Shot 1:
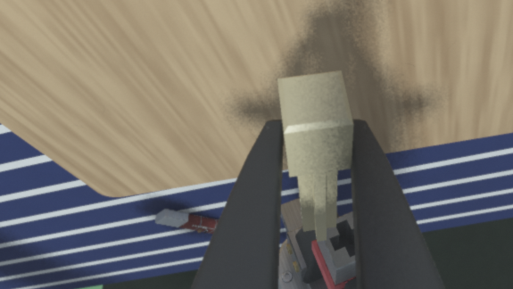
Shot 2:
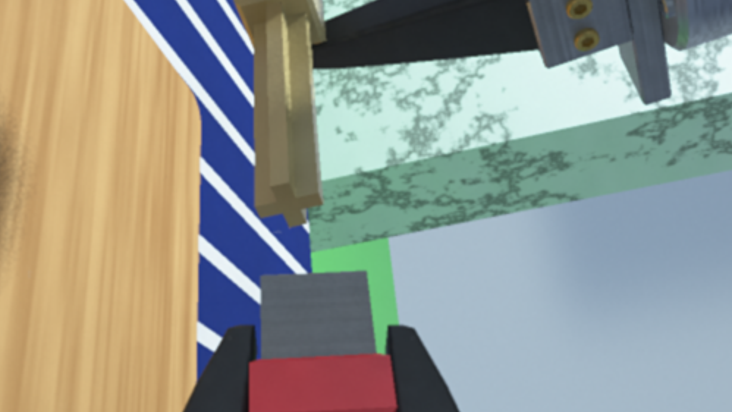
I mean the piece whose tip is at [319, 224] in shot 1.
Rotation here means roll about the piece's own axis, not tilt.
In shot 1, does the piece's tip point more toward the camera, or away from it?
Away

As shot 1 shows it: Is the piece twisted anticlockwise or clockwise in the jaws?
Anticlockwise

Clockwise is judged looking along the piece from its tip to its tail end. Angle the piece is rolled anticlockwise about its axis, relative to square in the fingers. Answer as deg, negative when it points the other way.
-8
